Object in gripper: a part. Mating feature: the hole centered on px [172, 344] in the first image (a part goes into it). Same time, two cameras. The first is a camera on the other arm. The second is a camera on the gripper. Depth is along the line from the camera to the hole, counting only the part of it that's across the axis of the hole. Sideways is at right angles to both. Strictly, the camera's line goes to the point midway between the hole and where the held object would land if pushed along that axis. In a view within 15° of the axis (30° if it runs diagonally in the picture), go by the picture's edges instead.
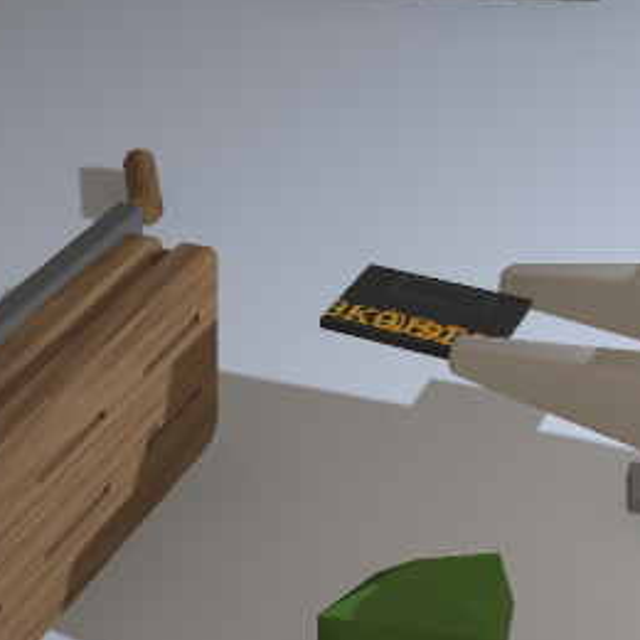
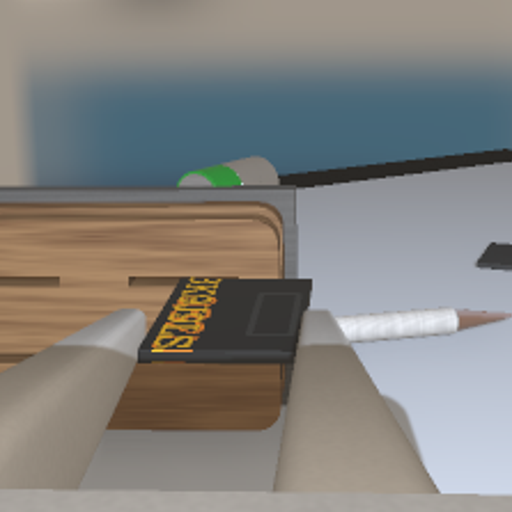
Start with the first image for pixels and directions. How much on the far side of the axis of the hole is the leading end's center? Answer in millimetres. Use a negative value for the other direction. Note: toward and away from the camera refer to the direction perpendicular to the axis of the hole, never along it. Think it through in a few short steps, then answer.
The first image: leading end at (344,294), hole at (172,344)
The second image: leading end at (246,283), hole at (183,282)
Let g be the gap along the axis, d the offset away from the first image's camera, and s the offset downward in the first image
s ≈ -16.3 mm
In the first image it looks 30.2 mm out along the axis: 0.91 g + 0.4 d + 0.01 s = 30.2
In the second image it looks 10.0 mm across the axis (right is positive): 1.0 d - 0.01 s = 10.0
Solving: g = 29.0 mm, d = 9.8 mm
Answer: 9.8
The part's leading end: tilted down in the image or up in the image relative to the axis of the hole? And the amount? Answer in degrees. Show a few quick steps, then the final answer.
Leading end at (344,294)
30 mm back along its center line: (499,331)
If it were straight, that would be at (501,324)
The difference has a component of 7.5 px down in the image
At about 5.59 px/mm, that's 7.5 / 5.59 = 1.3 mm
Its rear end leans asin(1.3 / 30) = 2° that way, so its leading end points up in the image
Answer: 2 degrees up
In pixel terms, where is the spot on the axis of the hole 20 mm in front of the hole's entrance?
(264,365)
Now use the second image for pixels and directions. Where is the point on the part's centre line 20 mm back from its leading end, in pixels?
(230,326)
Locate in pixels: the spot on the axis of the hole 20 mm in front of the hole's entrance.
(165,312)
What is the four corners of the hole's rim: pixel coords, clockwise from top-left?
(128,276), (239,276), (239,287), (128,287)
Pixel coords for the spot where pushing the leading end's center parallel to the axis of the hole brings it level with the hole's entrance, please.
(260,243)
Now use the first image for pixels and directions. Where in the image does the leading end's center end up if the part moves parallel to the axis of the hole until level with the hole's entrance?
(209,269)
